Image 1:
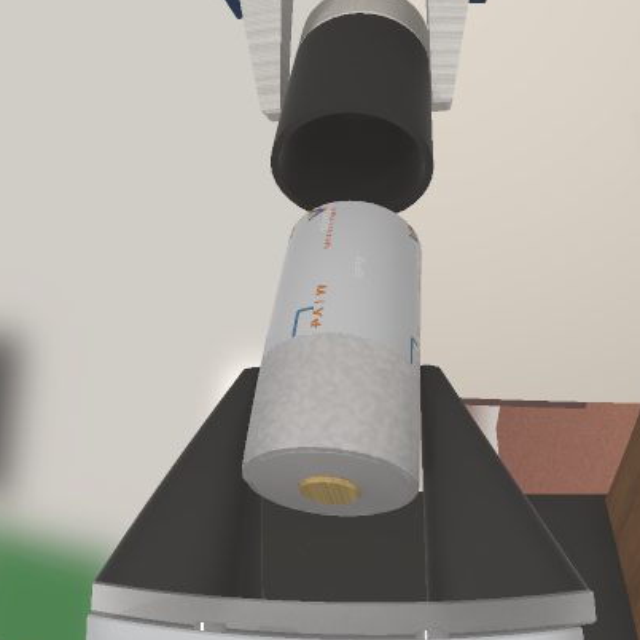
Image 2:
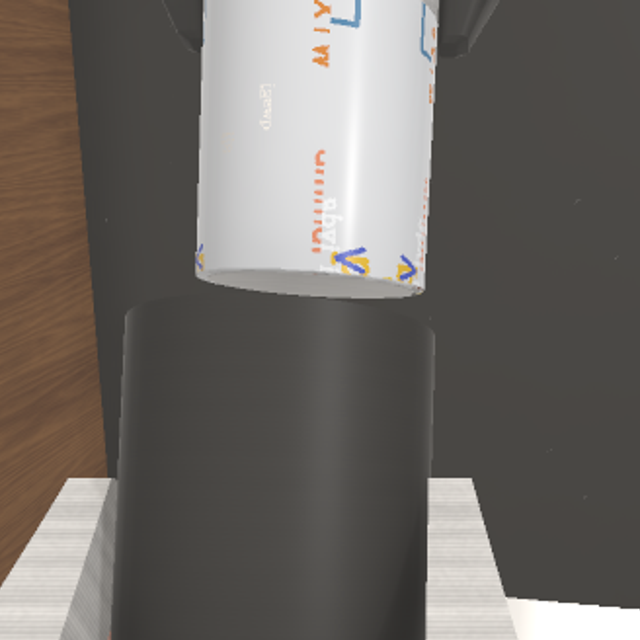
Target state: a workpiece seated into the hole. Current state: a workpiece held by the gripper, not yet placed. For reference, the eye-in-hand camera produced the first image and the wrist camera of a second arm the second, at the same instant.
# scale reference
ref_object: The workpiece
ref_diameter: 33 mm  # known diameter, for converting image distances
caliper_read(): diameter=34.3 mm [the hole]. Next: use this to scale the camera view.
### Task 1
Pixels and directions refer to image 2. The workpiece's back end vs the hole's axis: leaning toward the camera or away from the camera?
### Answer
toward

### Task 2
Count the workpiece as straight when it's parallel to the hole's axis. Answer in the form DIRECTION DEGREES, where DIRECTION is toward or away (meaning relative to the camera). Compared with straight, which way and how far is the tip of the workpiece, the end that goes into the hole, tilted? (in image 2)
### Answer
away 9

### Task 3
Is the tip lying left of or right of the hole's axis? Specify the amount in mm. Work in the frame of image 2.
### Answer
3 mm right

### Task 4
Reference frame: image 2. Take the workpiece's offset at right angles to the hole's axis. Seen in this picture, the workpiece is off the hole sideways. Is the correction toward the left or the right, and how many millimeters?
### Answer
Toward the left, 3 mm

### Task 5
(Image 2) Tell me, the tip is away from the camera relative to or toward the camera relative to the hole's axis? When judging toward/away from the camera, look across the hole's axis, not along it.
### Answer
away
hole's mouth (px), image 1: [351, 169]
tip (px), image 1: [354, 251]
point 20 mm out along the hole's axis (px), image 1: [345, 235]
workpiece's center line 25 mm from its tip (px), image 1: [344, 332]
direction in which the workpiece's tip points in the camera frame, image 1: [-0.02, -0.78, 0.63]
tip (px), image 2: [311, 286]
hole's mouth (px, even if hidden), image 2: [284, 331]
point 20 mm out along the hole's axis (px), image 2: [290, 177]
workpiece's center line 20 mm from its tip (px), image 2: [317, 146]
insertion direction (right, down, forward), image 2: [-0.03, 1.00, -0.06]
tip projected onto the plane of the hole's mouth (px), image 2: [309, 358]
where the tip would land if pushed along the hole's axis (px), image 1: [356, 218]

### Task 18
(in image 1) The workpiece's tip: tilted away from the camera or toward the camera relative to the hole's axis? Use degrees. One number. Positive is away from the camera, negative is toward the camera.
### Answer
8

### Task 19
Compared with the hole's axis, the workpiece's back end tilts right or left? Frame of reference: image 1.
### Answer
left

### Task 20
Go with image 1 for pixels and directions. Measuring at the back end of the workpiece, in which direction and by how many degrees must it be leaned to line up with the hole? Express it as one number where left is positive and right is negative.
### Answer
-3°
